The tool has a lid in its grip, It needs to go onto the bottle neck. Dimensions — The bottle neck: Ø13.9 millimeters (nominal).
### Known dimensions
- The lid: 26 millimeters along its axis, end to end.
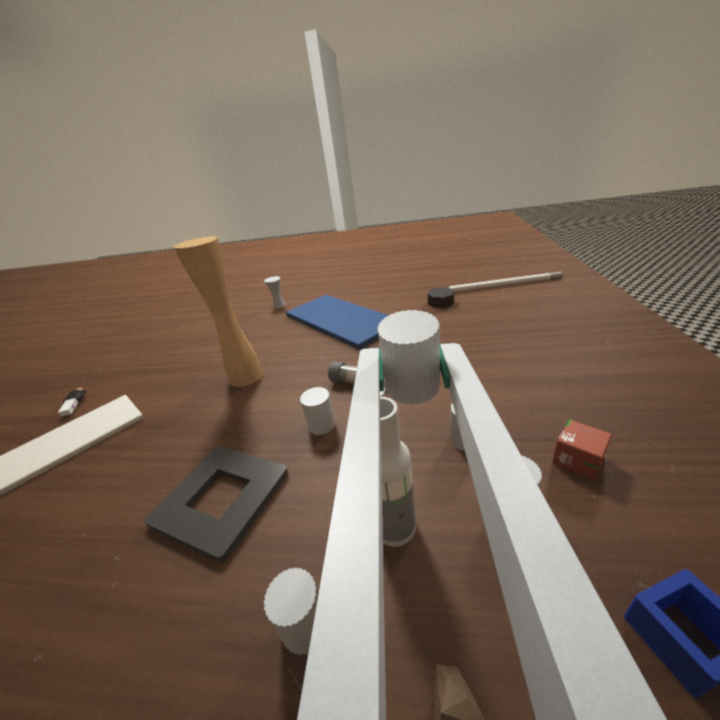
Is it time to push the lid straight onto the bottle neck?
No. Swing the lid's back end 6° away from the camera, pivoting on its leading end. Shift the lid 13.1 mm left. Then slide it straight on.

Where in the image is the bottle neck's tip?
(378,408)

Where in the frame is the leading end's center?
(412,385)

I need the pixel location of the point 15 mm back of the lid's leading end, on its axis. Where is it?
(410,352)

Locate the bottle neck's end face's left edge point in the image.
(360,409)

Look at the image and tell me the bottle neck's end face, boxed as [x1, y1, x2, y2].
[361, 396, 397, 420]

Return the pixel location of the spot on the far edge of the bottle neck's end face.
(378,396)

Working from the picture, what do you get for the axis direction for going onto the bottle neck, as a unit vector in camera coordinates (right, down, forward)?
[0.13, 0.84, 0.53]

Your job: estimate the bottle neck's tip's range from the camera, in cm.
13.1 cm

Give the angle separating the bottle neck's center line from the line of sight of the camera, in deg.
50

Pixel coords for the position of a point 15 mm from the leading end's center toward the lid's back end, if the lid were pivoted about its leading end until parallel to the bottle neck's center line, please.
(410,349)

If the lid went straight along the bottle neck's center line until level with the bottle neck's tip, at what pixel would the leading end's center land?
(413,405)
